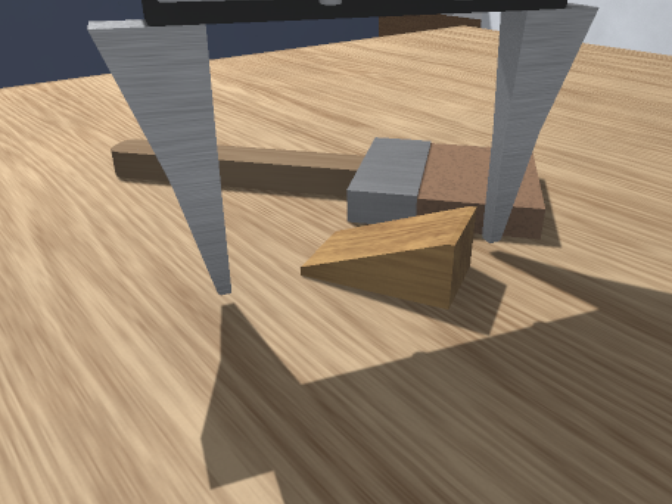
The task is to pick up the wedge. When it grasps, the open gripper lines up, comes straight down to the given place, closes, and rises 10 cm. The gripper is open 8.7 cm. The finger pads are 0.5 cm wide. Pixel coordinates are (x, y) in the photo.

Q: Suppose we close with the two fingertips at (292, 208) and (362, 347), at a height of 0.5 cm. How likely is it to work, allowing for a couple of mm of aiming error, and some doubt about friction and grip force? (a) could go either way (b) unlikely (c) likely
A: b
